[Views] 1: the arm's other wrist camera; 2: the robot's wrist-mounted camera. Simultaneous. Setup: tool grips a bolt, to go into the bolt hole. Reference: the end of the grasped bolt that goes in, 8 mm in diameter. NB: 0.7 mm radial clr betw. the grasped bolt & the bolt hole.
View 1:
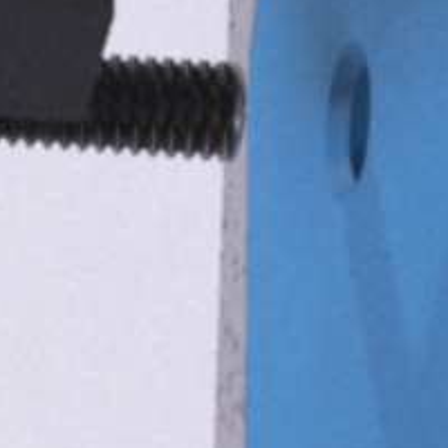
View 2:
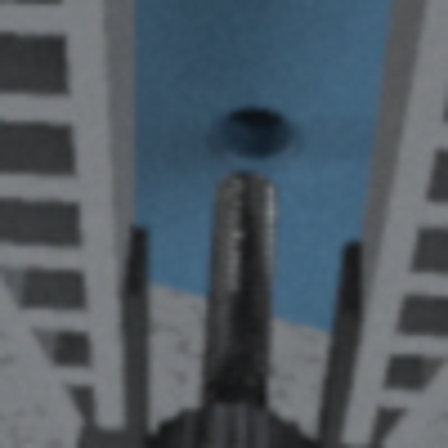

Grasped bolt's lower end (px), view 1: [234, 112]
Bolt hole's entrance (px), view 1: [347, 121]
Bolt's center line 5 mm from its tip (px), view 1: [167, 107]
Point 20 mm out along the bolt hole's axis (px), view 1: [77, 100]
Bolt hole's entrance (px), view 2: [254, 140]
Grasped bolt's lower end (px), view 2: [246, 190]
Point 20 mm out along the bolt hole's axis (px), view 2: [247, 257]
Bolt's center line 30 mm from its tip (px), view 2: [235, 383]
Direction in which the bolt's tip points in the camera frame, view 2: [0.09, -0.82, 0.57]
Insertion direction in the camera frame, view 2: [0.09, -0.82, 0.57]
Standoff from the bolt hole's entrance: 8 mm
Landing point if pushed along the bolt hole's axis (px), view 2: [249, 145]
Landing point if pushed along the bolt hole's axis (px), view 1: [343, 121]
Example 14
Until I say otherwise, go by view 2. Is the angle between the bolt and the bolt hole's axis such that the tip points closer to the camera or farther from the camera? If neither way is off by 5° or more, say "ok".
ok
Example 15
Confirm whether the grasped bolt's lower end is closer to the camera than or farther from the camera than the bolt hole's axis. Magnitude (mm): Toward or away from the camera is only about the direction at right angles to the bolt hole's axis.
Farther, 1 mm
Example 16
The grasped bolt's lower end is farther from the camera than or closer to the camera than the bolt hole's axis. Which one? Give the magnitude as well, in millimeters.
Farther, 1 mm
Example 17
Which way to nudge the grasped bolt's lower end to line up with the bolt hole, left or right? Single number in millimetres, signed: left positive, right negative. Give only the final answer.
-1
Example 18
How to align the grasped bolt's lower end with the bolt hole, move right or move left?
Right
